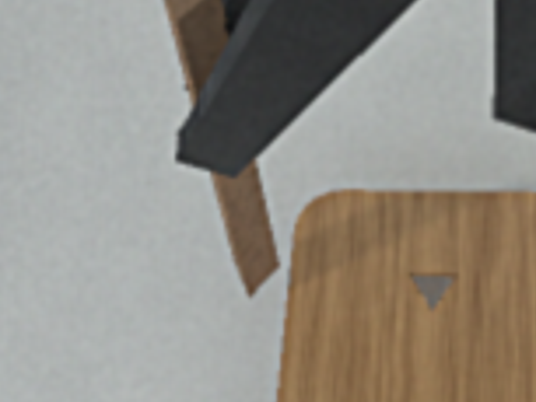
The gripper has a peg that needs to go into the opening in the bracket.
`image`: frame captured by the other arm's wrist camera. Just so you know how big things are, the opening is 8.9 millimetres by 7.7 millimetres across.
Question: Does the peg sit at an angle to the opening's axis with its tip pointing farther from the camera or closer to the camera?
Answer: Closer
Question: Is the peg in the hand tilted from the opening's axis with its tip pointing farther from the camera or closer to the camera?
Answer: Closer
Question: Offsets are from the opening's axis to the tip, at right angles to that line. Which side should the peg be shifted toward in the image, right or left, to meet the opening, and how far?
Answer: Right, 31.0 mm
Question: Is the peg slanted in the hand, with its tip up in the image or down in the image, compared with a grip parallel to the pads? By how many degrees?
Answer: Down, 7°
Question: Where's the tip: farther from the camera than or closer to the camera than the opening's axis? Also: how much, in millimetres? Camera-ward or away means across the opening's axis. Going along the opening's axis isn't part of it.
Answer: Farther, 8.6 mm
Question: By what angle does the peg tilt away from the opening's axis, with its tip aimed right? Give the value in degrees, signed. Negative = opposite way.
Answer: -2
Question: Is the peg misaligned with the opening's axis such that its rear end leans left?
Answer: No
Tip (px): (254, 275)
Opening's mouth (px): (433, 284)
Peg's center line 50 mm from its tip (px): (207, 88)
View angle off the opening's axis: 27°
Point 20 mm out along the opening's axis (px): (428, 231)
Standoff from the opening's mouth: 2.3 mm
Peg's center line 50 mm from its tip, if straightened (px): (200, 122)
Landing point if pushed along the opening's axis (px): (256, 281)
